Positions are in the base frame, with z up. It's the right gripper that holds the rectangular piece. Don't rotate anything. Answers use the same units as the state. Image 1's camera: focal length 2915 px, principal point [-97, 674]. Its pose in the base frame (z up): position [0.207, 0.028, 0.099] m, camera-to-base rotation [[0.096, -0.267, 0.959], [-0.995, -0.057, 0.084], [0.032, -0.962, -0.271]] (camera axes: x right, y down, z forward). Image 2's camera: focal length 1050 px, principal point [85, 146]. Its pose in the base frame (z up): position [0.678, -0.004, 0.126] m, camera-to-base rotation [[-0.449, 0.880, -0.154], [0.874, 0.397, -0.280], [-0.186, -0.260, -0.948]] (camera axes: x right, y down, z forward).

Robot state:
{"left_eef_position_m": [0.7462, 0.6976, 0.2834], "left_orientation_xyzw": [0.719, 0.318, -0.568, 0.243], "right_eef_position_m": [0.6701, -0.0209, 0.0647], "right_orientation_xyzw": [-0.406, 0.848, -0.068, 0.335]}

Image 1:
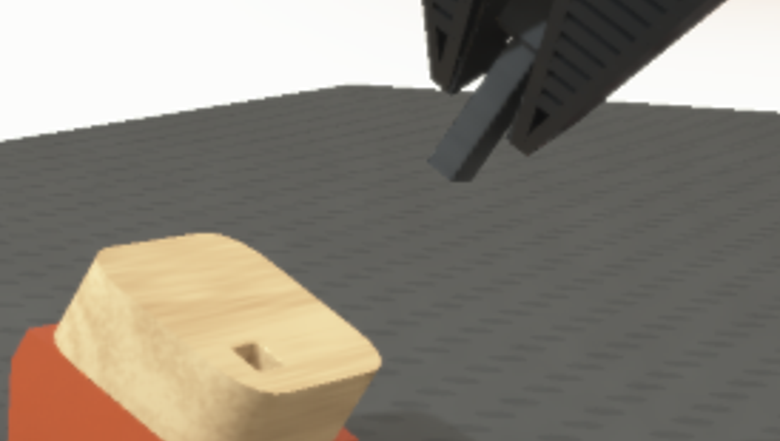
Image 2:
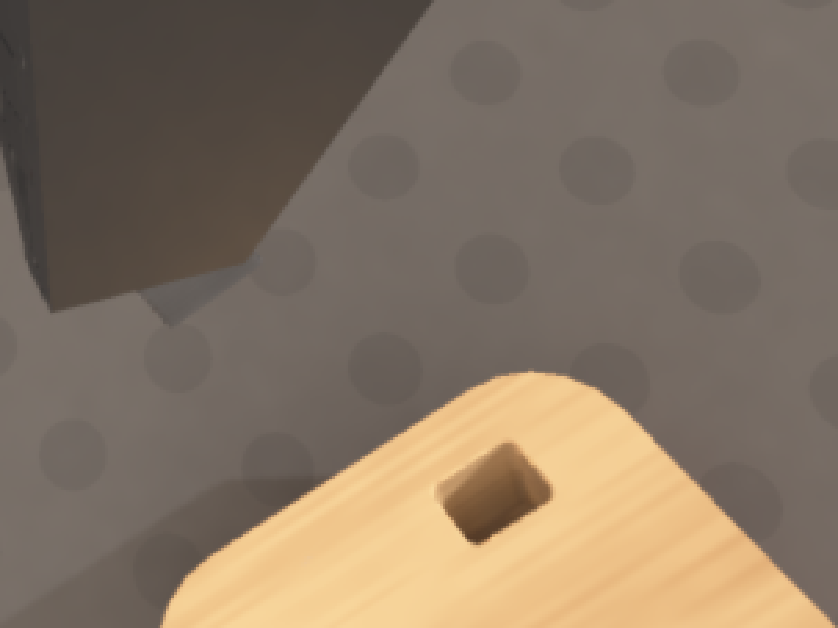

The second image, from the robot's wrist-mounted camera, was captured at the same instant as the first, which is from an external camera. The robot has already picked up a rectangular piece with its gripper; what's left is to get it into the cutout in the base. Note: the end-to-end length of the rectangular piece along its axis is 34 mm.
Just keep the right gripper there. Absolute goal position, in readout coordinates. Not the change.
[0.6701, -0.0209, 0.0647]

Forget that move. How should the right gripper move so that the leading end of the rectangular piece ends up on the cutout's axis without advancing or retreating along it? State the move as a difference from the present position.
[-0.0065, 0.0111, 0.0034]
